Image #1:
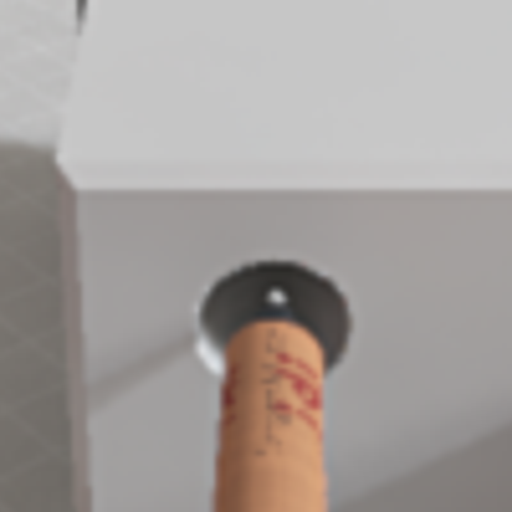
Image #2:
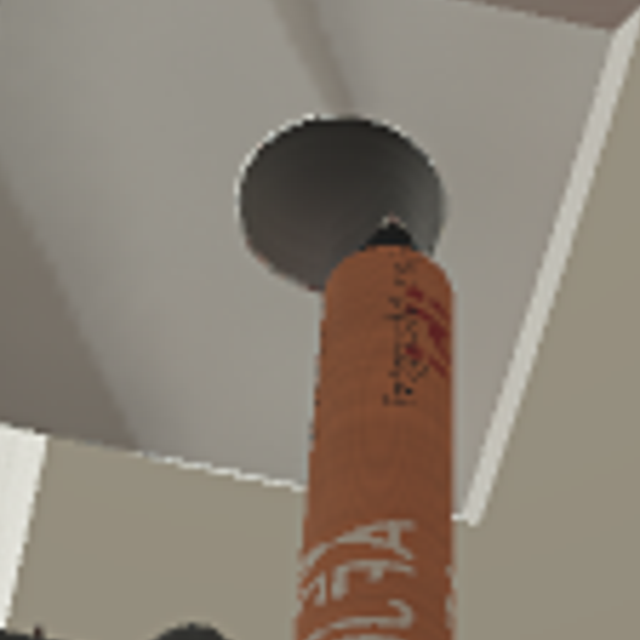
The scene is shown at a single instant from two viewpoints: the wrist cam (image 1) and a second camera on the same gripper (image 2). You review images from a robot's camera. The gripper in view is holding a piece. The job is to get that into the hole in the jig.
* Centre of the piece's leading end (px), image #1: (274, 295)
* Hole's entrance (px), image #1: (273, 327)
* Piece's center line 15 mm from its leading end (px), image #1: (271, 407)
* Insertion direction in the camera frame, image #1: [0.00, -0.46, 0.89]
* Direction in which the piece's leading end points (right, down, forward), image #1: [0.04, -0.46, 0.89]
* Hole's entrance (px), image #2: (340, 207)
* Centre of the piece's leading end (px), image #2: (392, 220)
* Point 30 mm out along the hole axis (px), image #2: (313, 518)
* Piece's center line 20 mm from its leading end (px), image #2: (384, 406)
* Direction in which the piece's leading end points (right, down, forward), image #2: [0.05, -0.37, 0.93]
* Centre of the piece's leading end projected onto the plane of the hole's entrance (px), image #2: (392, 218)
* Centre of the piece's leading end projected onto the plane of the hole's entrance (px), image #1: (274, 294)
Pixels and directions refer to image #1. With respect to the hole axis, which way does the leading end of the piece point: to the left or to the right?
Right
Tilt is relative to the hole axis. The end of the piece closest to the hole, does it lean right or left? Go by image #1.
It leans right.
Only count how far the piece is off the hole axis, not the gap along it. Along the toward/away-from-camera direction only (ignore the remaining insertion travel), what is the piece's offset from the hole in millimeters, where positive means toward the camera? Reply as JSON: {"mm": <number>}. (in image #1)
{"mm": 3.3}
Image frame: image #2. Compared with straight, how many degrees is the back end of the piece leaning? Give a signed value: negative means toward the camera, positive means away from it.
-2°
